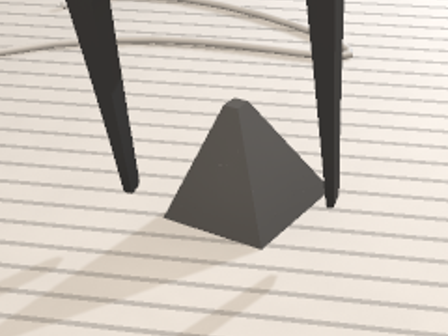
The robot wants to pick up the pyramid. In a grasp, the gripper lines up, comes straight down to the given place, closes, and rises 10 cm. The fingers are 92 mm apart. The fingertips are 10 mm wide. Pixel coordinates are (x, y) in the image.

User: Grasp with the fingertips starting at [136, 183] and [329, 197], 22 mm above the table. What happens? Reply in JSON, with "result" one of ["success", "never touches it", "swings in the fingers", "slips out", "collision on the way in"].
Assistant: {"result": "slips out"}
